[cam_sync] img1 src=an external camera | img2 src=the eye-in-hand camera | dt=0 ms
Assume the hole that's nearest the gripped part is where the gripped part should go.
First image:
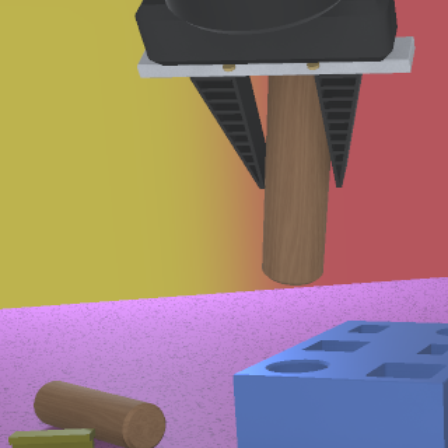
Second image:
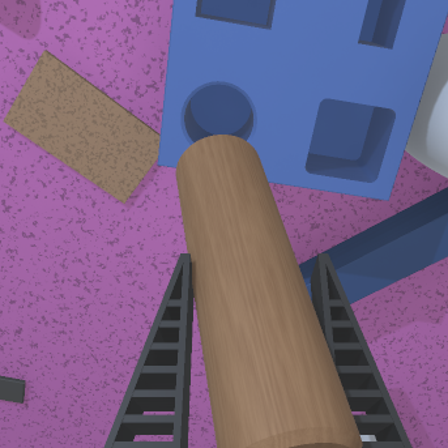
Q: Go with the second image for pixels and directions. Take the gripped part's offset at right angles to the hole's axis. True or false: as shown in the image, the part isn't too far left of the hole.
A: True
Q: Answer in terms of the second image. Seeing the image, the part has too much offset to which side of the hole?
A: The right
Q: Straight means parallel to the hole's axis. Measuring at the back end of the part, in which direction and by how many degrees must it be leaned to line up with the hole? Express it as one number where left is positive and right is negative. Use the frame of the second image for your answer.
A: +10°
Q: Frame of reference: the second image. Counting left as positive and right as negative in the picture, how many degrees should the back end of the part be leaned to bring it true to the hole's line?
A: 10°
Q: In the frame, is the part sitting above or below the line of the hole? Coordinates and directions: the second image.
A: Below
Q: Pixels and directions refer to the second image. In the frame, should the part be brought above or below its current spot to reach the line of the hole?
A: Above
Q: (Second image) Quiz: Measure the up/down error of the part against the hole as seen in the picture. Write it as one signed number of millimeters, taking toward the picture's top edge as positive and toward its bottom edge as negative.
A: -5.4 mm
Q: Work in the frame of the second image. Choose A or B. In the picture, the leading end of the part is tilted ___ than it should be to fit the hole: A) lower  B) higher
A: B
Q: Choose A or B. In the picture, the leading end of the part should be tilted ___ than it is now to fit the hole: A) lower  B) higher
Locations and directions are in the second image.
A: A
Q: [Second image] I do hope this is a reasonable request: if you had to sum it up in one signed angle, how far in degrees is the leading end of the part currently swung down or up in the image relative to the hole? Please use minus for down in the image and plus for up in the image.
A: +18°
